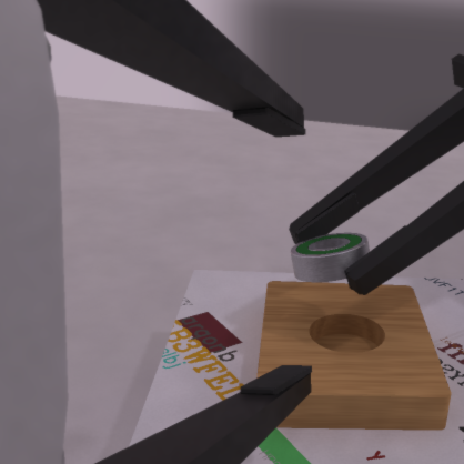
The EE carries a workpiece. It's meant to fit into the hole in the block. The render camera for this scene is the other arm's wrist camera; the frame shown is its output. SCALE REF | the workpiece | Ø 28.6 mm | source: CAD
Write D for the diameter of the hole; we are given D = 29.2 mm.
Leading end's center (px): [332, 268]
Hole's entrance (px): [347, 332]
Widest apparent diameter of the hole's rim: 76 px
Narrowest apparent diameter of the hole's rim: 39 px
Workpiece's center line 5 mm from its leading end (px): [330, 255]
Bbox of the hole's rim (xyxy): [309, 313, 385, 352]
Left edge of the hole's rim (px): [309, 329]
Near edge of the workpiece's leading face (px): [330, 281]
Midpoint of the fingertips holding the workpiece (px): [322, 260]
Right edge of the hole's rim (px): [385, 335]
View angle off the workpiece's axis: 72°
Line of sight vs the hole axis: 60°
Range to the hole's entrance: 24.2 cm
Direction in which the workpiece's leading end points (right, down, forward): [0.15, 0.94, 0.29]
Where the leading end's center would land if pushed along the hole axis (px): [328, 330]

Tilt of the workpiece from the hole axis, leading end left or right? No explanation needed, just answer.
Right

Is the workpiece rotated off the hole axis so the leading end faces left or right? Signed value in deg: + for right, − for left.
13

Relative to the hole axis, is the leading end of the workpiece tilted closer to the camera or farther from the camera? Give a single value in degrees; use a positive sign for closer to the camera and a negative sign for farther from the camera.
6
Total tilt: 14°
